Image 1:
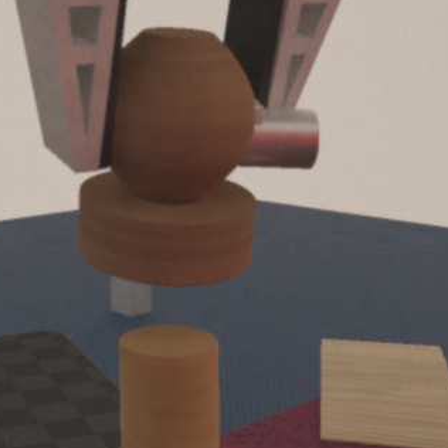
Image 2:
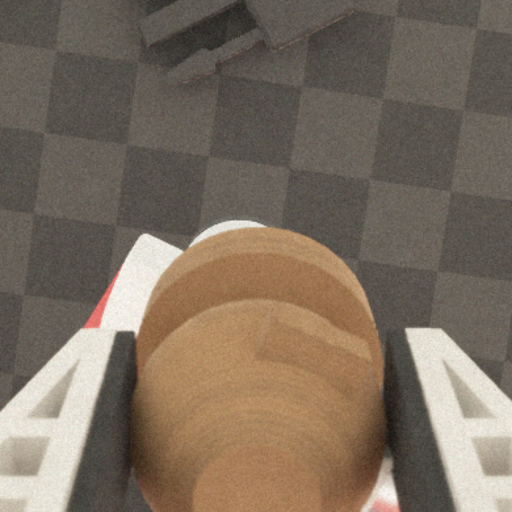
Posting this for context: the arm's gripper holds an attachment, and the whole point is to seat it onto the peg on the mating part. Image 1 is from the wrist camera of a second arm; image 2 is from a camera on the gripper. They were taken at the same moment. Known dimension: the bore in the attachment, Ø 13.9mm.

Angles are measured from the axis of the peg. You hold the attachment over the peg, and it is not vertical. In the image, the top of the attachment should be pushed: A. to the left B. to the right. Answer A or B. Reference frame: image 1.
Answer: A
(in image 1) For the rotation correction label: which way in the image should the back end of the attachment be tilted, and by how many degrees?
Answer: Left, 5°
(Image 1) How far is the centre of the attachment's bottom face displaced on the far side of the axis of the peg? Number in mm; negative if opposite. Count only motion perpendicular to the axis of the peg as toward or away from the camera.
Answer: 4.4
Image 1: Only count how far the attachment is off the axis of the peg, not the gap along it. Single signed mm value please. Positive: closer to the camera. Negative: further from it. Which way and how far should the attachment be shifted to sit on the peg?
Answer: 4.4
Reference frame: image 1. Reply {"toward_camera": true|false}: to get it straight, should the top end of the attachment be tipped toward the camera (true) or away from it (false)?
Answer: {"toward_camera": false}
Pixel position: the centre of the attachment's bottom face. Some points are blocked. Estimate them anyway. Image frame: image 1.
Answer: [163, 250]
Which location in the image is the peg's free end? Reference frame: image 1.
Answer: [168, 340]
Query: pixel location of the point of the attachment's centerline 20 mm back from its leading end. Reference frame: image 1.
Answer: [173, 110]
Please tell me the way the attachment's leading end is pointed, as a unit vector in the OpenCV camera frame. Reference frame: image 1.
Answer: [-0.04, 0.97, 0.25]
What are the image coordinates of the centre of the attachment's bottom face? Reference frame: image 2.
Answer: [257, 336]
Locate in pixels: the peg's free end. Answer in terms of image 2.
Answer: [239, 348]
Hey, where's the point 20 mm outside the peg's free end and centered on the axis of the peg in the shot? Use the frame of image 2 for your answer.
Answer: [239, 397]
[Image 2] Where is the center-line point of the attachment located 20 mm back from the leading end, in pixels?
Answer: [257, 431]
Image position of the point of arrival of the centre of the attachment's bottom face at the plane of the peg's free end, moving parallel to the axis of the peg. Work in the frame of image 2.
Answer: [255, 314]
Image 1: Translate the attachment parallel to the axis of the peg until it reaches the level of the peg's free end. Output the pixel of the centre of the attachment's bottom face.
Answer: [164, 330]
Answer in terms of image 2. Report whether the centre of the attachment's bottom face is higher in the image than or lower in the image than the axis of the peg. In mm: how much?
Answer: higher, 4.0 mm
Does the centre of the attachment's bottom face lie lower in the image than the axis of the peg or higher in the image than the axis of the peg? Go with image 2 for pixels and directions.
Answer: higher
